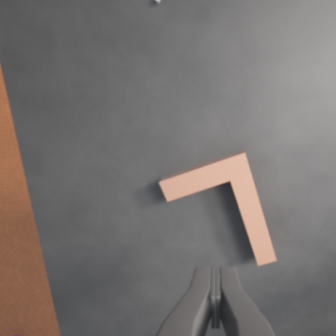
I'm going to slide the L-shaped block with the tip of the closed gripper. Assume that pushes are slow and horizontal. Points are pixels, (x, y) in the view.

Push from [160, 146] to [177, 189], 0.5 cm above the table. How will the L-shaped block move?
It slides, and turns counterclockwise by about 15° (seen from above).
